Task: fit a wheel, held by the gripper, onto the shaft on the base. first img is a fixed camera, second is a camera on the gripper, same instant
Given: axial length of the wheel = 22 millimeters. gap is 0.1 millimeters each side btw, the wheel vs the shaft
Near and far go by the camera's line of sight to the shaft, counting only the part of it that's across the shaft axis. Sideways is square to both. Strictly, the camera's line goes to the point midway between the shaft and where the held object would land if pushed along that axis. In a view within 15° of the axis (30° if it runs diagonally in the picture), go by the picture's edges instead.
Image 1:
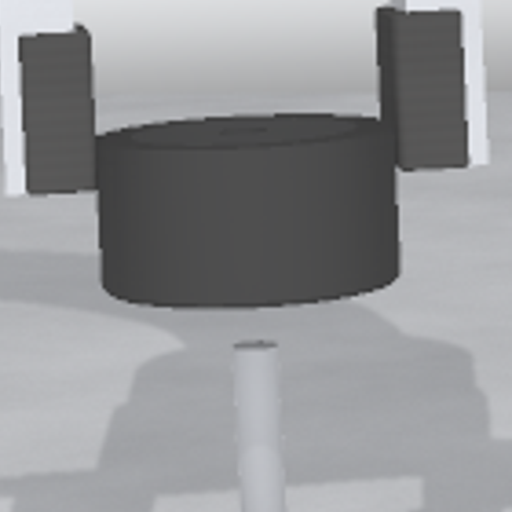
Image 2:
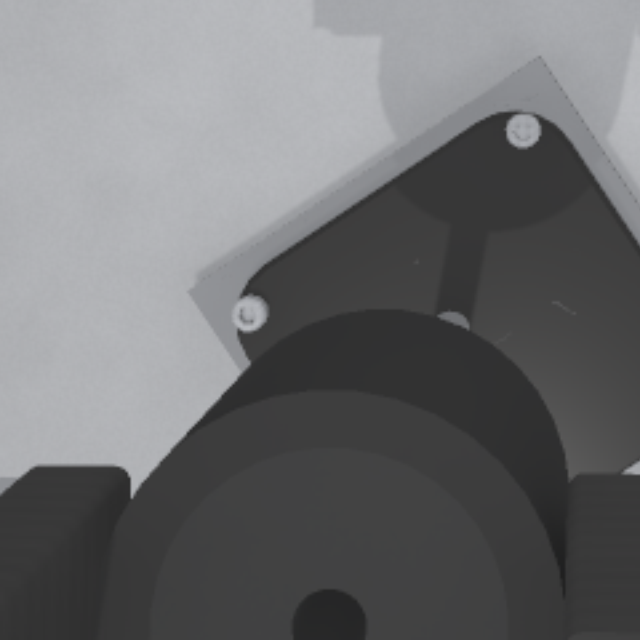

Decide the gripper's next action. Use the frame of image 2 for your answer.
It's lined up and straight, so slide it straight on.

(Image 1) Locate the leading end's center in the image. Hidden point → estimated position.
(251, 283)

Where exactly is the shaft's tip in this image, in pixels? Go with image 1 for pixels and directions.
(254, 345)

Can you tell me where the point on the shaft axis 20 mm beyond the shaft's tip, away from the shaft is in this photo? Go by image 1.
(247, 205)

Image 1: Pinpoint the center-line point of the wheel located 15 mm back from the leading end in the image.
(246, 178)

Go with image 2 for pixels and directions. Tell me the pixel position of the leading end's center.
(384, 492)

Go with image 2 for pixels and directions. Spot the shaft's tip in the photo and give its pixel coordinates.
(400, 452)

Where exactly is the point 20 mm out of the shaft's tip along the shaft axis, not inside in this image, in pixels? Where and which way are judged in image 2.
(359, 552)

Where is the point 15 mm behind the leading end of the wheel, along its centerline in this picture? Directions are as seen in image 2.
(349, 577)

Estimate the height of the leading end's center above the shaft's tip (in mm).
9

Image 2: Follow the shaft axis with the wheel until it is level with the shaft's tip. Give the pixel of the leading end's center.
(400, 452)

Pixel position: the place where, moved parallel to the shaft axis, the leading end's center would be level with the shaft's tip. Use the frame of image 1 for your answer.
(254, 345)
